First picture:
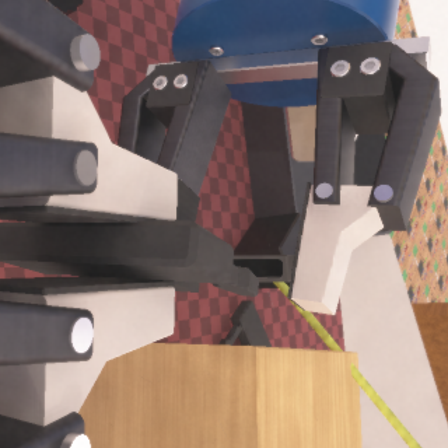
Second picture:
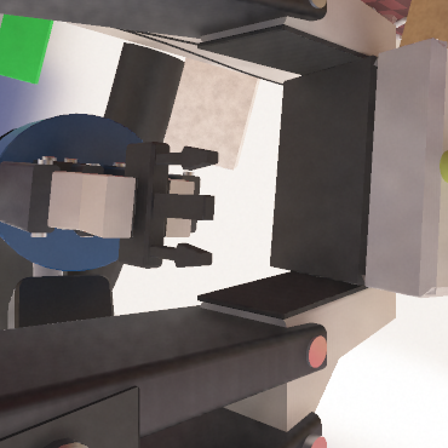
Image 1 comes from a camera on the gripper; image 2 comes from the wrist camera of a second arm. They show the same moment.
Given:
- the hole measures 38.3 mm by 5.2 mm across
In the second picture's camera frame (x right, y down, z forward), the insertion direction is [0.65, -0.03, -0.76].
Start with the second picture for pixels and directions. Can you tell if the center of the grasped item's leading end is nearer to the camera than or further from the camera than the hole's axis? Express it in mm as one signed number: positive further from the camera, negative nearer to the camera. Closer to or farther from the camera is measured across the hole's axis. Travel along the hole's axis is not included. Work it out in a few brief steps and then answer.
The second picture: leading end at (209, 207), hole at (290, 173)
The first picture: leading end at (184, 283), hole at (217, 268)
Let g be the gap along the axis, d the offset away from the second picture's camera, and s the offset downward in the second picture
s ≈ 8.8 mm
In the second picture it looks 23.8 mm out along the axis: 0.58 g - 0.81 d + 0.06 s = 23.8
In the first picture it looks 3.3 mm across the axis (down is positive): 0.99 d + 0.1 s = 3.3
Solving: g = 43.5 mm, d = 2.4 mm
Answer: 2.4
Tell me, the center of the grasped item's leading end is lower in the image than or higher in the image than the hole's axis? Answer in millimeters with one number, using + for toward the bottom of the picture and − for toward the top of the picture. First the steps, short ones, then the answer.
Leading end at (209, 207), hole at (290, 173)
Gap along the axis ≈ 43.5 mm
Pushed straight in, it lands at (298, 212)
Its miss has a component of 39.1 px toward the bottom of the picture
Scale that way ≈ 4.46 px/mm
Offset = 39.1 / 4.46 = 8.8 mm
Answer: 8.8
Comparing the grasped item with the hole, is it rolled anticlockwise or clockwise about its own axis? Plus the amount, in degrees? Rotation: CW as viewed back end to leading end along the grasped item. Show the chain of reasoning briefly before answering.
Across its leading end, its midline runs from (206, 265) to (213, 151)
Matched to the hole, that would run from (204, 265) to (214, 151)
So it's rolled about 2° clockwise
Answer: clockwise, 2°
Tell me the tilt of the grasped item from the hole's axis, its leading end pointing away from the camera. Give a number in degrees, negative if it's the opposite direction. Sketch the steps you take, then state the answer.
Leading end at (209, 207)
30 mm back along its center line: (153, 204)
If it were straight, that would be at (169, 205)
The difference has a component of 16.6 px nearer to the camera
At about 2.96 px/mm, that's 16.6 / 2.96 = 5.6 mm
Its back end leans asin(5.6 / 30) = 11° that way, so its leading end points further from the camera
Answer: 11
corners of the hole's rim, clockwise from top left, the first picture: (158, 259), (282, 259), (282, 277), (159, 275)
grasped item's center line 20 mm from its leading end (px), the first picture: (145, 267)
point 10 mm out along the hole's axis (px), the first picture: (204, 268)
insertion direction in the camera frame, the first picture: [0.56, 0.03, 0.83]
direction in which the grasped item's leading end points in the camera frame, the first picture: [0.54, 0.22, 0.81]
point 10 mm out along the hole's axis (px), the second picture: (265, 174)
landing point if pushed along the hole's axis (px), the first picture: (245, 278)
